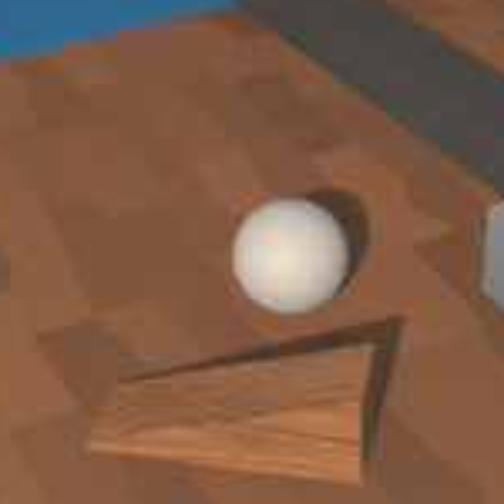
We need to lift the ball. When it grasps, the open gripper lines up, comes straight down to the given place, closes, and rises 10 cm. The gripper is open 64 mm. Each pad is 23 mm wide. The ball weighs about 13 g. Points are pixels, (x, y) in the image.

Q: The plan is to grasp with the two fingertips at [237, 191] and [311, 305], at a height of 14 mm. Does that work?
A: Yes
